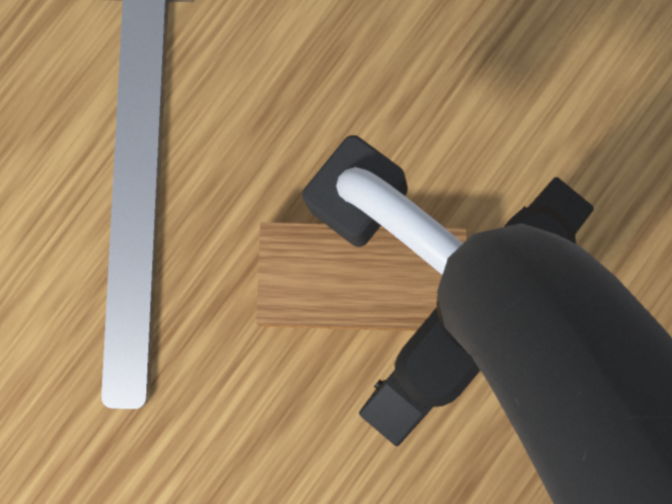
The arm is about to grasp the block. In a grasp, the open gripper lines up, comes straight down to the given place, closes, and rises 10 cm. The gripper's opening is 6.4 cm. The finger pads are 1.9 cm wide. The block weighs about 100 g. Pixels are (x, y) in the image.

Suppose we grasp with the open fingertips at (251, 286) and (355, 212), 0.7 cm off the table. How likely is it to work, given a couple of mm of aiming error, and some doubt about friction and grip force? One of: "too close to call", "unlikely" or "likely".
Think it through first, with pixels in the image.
Way in: a finger hits the block at (257, 298).
Answer: unlikely
